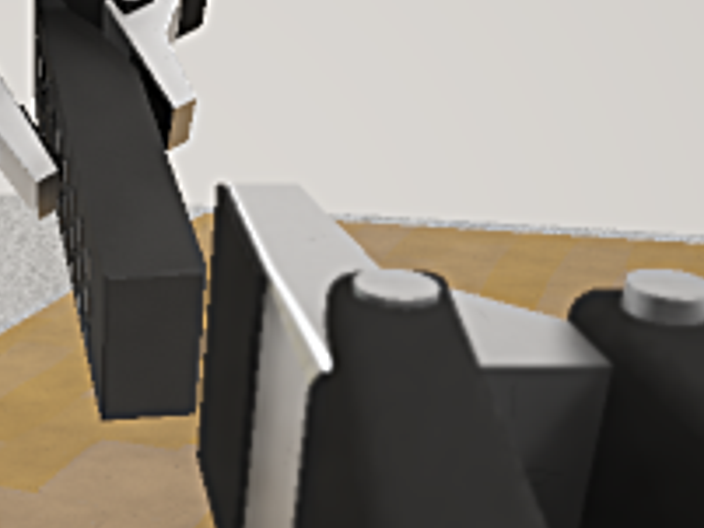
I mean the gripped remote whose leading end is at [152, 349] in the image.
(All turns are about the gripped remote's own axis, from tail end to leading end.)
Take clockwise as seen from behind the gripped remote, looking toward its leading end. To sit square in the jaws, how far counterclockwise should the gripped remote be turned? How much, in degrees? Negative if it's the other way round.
-18

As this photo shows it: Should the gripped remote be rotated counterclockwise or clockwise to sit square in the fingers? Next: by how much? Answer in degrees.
18° counterclockwise
